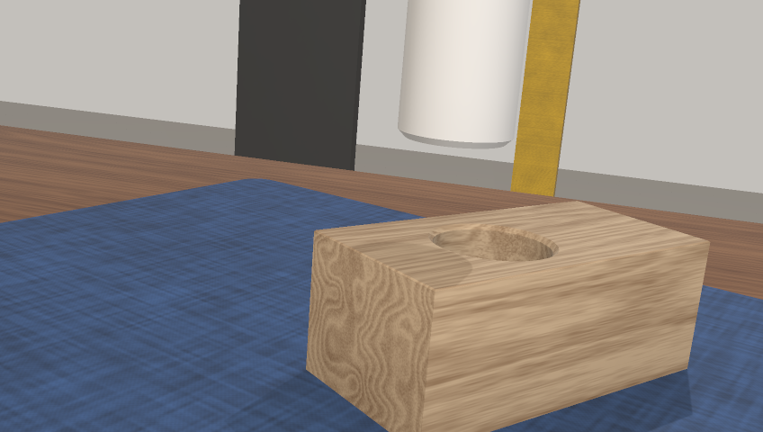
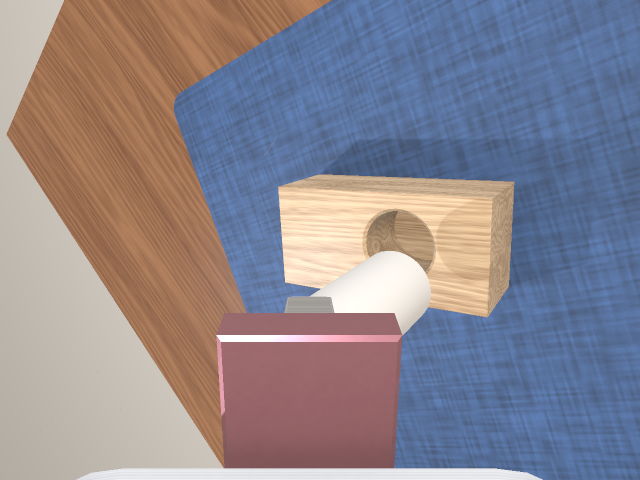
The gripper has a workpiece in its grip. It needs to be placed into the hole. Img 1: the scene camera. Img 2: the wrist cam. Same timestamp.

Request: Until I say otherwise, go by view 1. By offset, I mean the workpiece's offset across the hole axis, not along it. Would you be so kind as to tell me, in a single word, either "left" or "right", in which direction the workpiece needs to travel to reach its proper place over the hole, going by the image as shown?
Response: right
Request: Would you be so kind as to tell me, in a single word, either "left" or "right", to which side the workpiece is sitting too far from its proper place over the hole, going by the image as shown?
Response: left
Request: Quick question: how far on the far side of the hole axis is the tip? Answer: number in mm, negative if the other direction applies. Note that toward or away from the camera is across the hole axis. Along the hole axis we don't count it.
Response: -1.7
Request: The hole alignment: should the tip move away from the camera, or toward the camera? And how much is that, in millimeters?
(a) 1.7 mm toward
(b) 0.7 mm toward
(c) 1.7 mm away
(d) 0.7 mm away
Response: c
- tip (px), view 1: x=454, y=139
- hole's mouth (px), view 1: x=492, y=241
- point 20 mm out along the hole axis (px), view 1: x=501, y=166
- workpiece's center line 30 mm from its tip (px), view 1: x=466, y=18
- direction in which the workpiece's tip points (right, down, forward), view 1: [-0.08, 0.97, 0.25]
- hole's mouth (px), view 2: x=397, y=247
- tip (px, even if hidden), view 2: x=395, y=286
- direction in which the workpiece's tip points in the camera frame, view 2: [0.53, -0.26, 0.81]
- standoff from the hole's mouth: 26.1 mm
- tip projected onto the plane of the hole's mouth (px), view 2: x=420, y=266
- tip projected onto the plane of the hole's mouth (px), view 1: x=445, y=237
